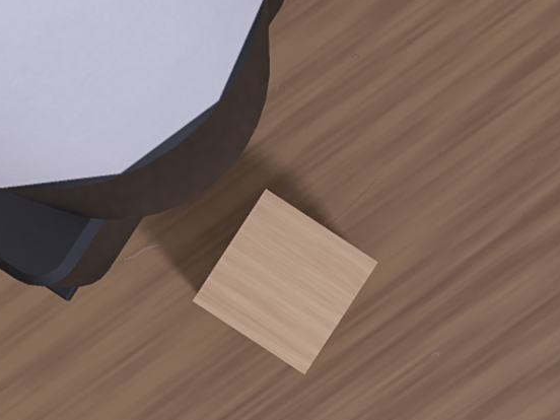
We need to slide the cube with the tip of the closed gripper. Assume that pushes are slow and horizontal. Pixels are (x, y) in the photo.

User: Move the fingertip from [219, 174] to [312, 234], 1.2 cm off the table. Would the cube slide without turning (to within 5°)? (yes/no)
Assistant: no
